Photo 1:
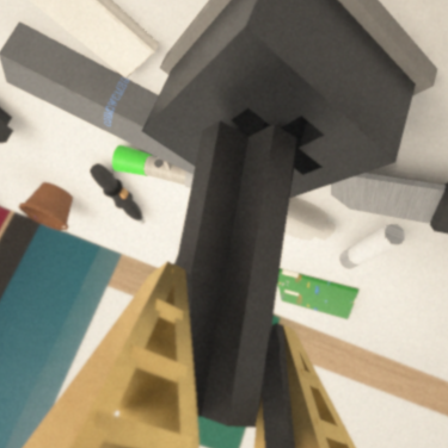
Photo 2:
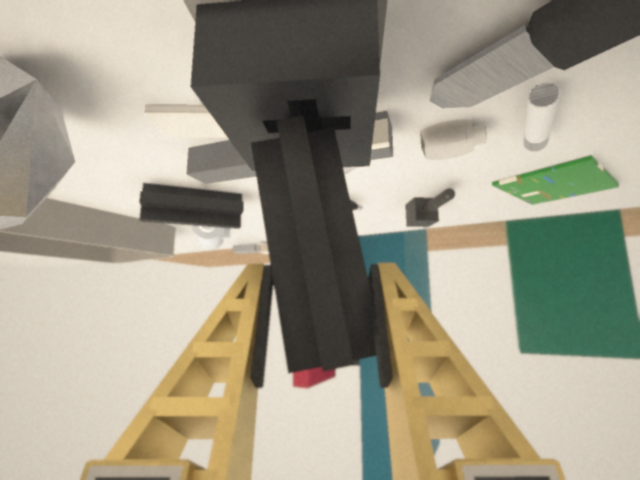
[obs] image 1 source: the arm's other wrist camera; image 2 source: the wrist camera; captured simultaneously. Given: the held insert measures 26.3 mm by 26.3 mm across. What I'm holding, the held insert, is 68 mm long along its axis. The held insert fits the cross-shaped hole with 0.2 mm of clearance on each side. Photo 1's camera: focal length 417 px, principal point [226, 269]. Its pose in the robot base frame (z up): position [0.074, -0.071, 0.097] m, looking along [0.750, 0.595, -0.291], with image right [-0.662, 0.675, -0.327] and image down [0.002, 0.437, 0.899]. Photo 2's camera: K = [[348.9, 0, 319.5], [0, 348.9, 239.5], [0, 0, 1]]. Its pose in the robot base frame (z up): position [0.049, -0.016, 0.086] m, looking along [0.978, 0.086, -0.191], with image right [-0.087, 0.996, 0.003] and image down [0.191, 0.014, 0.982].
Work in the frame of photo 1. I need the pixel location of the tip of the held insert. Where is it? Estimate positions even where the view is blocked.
[250, 148]

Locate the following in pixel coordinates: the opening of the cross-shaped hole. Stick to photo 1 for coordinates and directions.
[277, 144]

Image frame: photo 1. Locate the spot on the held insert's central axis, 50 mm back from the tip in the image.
[218, 335]

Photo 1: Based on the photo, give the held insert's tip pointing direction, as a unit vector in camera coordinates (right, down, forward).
[0.16, -0.96, 0.22]

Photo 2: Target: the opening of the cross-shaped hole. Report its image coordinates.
[307, 125]

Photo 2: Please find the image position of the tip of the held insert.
[293, 141]

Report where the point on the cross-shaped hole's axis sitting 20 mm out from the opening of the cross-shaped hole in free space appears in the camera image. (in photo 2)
[307, 187]

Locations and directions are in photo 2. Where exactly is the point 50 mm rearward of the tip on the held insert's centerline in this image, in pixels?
[323, 296]

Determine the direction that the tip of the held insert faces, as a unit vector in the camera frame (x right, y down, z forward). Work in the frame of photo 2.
[-0.19, -0.96, 0.23]

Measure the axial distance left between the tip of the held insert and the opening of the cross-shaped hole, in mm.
3 mm

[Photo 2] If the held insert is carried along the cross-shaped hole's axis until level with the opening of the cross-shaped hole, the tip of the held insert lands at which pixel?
[293, 132]

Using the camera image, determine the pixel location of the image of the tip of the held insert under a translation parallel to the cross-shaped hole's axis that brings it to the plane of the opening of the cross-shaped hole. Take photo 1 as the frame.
[253, 139]

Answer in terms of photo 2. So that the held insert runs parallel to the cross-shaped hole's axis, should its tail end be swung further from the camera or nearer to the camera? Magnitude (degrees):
Further, 2.9°

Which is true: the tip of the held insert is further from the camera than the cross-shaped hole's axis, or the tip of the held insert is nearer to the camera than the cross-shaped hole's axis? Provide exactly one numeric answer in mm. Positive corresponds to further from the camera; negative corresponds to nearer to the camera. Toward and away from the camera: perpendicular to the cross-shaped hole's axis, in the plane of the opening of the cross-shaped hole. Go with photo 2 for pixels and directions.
5

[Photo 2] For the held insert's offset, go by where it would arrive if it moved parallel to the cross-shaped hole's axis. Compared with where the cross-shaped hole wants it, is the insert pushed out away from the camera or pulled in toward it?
Pushed out

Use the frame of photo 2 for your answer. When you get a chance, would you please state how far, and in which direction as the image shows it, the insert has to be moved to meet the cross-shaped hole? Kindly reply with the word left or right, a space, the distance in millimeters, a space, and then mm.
right 4 mm

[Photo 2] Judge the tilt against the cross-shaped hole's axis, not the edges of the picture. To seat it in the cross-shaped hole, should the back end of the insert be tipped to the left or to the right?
left

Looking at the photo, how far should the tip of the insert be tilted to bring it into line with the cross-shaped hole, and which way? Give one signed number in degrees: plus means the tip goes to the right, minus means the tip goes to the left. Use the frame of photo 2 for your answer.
10.6°

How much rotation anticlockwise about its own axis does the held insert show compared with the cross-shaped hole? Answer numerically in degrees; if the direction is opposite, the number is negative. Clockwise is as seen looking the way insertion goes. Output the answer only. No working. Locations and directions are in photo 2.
-5.1

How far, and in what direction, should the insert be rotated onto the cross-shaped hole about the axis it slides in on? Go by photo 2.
5.1 degrees counterclockwise

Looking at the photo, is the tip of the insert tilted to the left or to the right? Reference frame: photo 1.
To the left.
